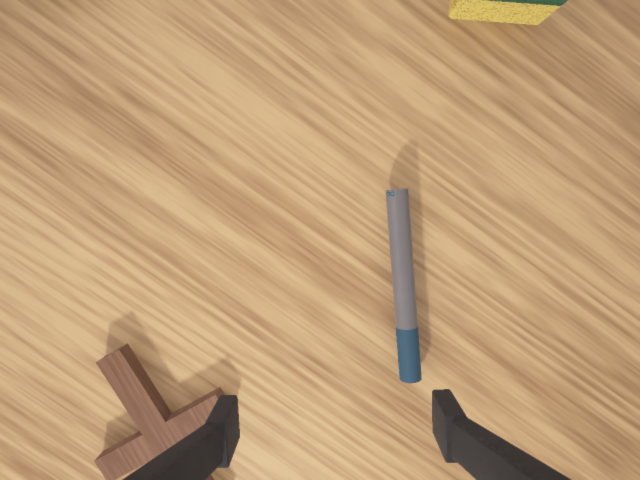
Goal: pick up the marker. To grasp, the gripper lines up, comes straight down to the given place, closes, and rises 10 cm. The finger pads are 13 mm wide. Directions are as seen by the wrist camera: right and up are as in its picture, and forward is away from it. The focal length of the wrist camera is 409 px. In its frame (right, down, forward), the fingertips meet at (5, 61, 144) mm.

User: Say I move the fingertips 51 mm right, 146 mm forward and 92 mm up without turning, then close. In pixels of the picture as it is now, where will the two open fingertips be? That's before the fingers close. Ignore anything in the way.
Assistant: (350, 198) and (446, 194)

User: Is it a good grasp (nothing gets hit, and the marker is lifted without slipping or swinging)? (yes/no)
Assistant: yes

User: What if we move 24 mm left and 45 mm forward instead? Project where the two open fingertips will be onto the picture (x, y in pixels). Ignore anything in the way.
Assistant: (206, 374) and (353, 370)

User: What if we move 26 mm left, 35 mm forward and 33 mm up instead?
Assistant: (196, 306) and (350, 301)

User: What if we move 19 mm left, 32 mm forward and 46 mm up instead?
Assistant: (210, 279) and (367, 273)

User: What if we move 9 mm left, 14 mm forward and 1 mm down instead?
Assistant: (221, 404) and (397, 399)
